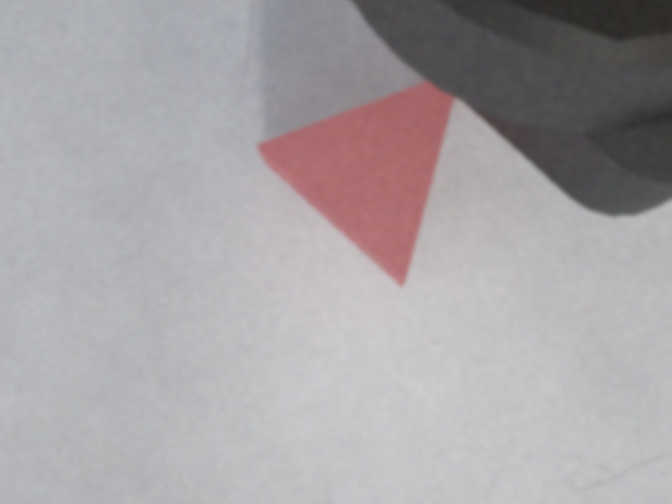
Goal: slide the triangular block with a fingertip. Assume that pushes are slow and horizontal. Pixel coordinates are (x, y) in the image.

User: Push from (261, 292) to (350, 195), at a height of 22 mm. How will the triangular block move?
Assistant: It slides along with almost no turn.
